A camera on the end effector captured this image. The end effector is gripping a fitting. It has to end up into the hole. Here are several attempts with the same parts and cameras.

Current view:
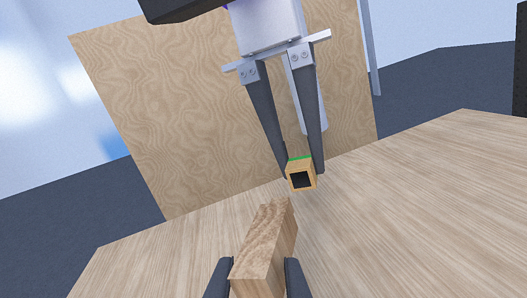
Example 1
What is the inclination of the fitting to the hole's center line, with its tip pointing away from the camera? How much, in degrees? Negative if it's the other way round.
-2

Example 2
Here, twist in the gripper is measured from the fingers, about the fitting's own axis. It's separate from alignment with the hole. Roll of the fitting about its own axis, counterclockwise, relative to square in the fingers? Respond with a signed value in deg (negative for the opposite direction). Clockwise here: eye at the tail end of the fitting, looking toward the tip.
21

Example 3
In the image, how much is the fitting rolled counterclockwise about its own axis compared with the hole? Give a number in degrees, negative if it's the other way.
0

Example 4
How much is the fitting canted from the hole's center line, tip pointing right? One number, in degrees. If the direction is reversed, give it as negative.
1

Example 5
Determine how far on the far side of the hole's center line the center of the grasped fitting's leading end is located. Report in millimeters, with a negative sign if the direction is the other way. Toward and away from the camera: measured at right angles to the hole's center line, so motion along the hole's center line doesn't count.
4.3
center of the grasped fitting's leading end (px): x=283, y=201
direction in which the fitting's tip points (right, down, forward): [0.25, -0.43, 0.87]

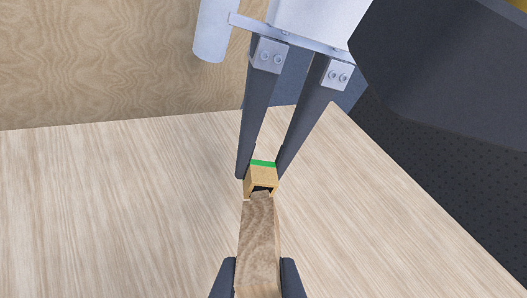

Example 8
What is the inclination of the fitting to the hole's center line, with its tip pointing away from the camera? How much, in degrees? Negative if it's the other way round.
15

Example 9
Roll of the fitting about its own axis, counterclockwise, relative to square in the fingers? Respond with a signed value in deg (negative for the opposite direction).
13

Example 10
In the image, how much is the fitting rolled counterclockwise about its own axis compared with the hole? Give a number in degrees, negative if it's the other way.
29

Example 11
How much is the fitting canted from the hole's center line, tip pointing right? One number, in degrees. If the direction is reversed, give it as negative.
6

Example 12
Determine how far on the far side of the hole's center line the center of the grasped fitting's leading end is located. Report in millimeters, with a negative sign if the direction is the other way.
-2.3
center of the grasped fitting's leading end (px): x=261, y=195
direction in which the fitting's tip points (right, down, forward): [-0.02, -0.52, 0.86]

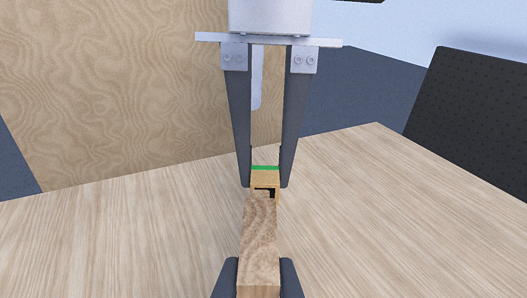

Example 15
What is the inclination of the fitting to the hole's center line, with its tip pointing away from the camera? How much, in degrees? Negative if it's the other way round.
0

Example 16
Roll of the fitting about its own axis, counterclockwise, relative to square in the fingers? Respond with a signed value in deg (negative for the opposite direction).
0

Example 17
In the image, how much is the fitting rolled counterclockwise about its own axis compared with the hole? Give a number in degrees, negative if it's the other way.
0

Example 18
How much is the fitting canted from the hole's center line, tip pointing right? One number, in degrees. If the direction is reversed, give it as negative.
0

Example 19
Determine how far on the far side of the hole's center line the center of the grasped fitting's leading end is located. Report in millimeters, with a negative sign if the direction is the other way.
-1.0
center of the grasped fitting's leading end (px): x=260, y=194
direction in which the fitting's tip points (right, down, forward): [-0.02, -0.53, 0.85]

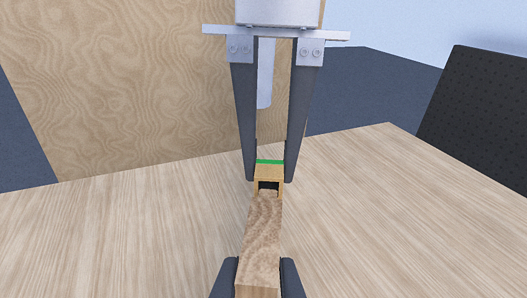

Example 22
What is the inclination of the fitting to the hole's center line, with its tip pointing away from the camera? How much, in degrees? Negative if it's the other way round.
-1

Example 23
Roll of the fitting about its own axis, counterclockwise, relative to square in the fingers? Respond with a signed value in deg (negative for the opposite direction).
0

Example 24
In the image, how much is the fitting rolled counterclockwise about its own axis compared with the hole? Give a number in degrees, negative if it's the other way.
0

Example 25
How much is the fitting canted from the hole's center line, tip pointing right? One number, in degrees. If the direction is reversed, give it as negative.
3

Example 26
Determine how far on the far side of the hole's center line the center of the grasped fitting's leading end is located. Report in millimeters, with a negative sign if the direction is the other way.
2.6
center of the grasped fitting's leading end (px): x=268, y=194
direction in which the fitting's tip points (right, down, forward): [0.08, -0.54, 0.84]

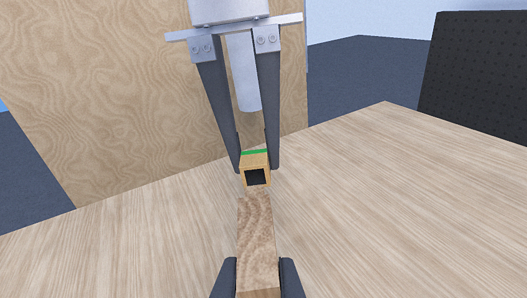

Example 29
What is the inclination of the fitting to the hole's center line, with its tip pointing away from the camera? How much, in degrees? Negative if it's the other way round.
-6

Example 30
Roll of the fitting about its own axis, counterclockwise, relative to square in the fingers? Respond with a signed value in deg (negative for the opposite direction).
8

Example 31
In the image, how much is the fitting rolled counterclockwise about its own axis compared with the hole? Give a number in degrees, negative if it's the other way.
-2

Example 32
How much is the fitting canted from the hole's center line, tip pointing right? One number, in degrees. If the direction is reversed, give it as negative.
-5

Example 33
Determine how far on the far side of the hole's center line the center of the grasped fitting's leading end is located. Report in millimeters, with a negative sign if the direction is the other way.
1.9
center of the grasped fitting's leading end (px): x=254, y=190
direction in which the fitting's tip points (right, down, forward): [-0.09, -0.60, 0.79]
